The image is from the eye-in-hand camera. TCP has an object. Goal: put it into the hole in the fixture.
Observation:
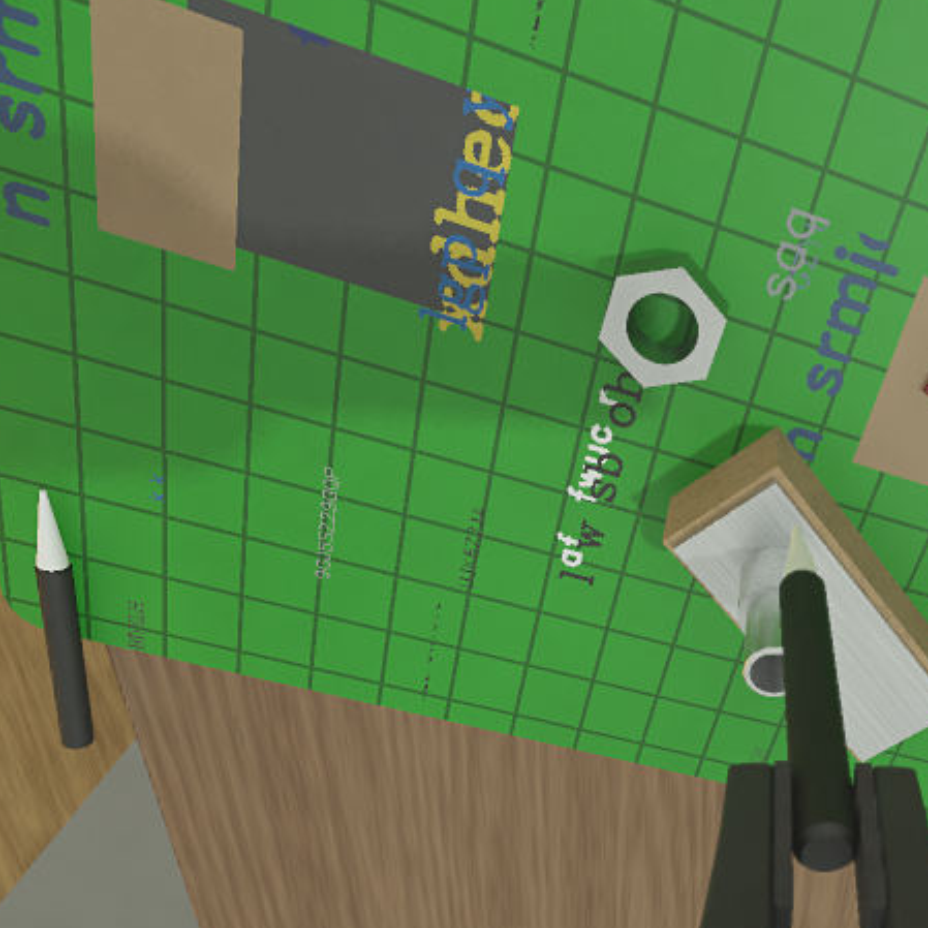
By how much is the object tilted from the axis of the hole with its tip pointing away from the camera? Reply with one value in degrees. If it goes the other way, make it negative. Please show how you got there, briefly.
Tip at (796,529)
50 mm back along its center line: (811,684)
If it were straight, that would be at (801,691)
The difference has a component of 6.6 px closer to the camera
At about 5.56 px/mm, that's 6.6 / 5.56 = 1.2 mm
Its back end leans asin(1.2 / 50) = 1° that way, so its tip points farther from the camera
=> +1
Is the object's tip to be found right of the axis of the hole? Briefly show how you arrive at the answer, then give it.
Tip at (796,529), hole at (773,673)
Gap along the axis ≈ 10.4 mm
Pushed straight in, it lands at (795,504)
Its miss has a component of 23.3 px right
Scale that way ≈ 4.89 px/mm
Offset = 23.3 / 4.89 = 4.8 mm
=> yes
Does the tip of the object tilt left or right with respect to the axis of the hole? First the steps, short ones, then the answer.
Tip at (796,529)
50 mm back along its center line: (811,684)
If it were straight, that would be at (801,691)
The difference has a component of 9.6 px right
At about 6.93 px/mm, that's 9.6 / 6.93 = 1.4 mm
Its back end leans asin(1.4 / 50) = 2° that way, so its tip points left
=> left
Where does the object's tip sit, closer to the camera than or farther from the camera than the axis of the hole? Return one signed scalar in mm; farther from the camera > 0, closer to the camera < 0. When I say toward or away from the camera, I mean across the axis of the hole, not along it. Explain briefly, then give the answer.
Tip at (796,529), hole at (773,673)
Gap along the axis ≈ 10.4 mm
Pushed straight in, it lands at (795,504)
Its miss has a component of 168.9 px closer to the camera
Scale that way ≈ 4.17 px/mm
Offset = 168.9 / 4.17 = 40.5 mm
=> -40.5
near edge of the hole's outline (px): (773,653)
